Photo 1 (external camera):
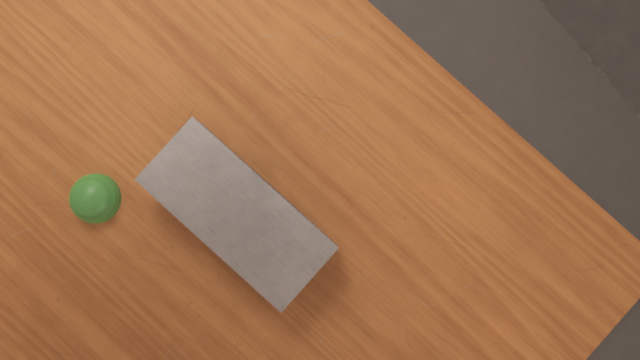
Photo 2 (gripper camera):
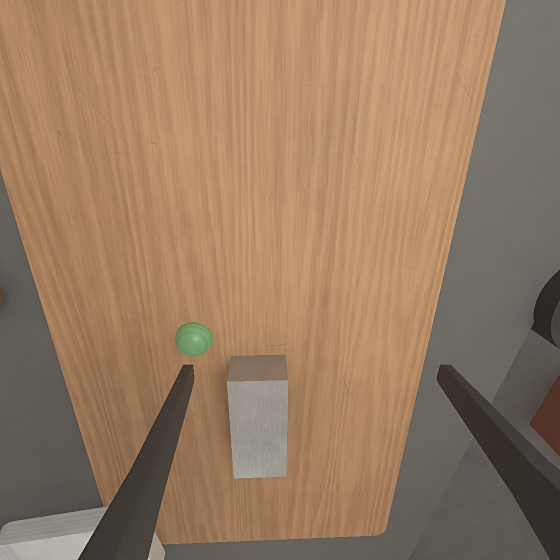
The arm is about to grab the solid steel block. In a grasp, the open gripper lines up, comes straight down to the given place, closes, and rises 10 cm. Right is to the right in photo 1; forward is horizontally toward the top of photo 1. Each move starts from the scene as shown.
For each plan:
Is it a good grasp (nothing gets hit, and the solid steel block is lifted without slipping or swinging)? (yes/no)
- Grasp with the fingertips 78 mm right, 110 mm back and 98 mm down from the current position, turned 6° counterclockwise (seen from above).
yes
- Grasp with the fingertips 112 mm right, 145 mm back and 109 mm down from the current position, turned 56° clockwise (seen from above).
no
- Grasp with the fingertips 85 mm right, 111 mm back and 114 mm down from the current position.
yes
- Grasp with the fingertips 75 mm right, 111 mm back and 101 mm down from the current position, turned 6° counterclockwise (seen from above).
yes
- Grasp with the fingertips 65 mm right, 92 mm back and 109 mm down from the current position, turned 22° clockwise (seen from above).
no
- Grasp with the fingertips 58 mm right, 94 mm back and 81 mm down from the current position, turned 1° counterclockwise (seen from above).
no
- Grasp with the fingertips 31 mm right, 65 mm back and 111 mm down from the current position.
no
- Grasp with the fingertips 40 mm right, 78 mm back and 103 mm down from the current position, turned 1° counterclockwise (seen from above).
no
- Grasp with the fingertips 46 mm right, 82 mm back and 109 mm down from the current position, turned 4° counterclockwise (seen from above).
no
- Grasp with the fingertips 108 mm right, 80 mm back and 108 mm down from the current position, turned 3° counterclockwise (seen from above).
no
